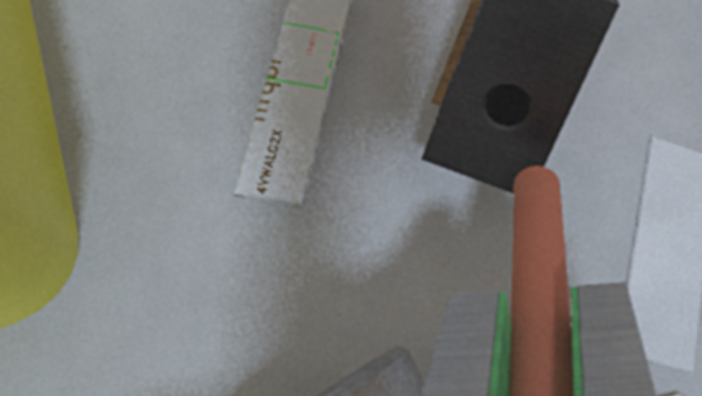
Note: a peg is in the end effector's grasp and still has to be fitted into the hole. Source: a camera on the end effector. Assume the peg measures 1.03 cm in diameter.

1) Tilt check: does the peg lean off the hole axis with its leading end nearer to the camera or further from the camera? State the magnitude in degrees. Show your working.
If it were straight, the peg would be seen about 32° from end-on
It's seen about 35° from end-on
Its back end leans 35 - 32 = 3° further from the camera, so its leading end points nearer to the camera
Final answer: Nearer, 3 deg

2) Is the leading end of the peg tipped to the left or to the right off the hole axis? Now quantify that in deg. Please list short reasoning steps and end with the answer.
Leading end at (537, 186)
50 mm back along its center line: (542, 379)
If it were straight, that would be at (529, 363)
The difference has a component of 14.9 px to the right
At about 6.55 px/mm, that's 14.9 / 6.55 = 2.3 mm
Its back end leans asin(2.3 / 50) = 3° that way, so its leading end points to the left
Final answer: Left, 3 deg

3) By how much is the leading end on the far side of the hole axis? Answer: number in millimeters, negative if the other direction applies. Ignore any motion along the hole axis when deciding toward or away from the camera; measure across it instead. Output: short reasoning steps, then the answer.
Leading end at (537, 186), hole at (507, 107)
Gap along the axis ≈ 12.7 mm
Pushed straight in, it lands at (538, 157)
Its miss has a component of 46.9 px further from the camera
Scale that way ≈ 3.82 px/mm
Offset = 46.9 / 3.82 = 12.3 mm
Final answer: 12.3

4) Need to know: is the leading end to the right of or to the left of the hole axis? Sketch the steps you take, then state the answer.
Leading end at (537, 186), hole at (507, 107)
Gap along the axis ≈ 12.7 mm
Pushed straight in, it lands at (538, 157)
Its miss has a component of 35.5 px to the right
Scale that way ≈ 4.24 px/mm
Offset = 35.5 / 4.24 = 8.4 mm
Final answer: Right
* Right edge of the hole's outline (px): (529, 109)
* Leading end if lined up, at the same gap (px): (503, 132)
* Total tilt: 4 deg
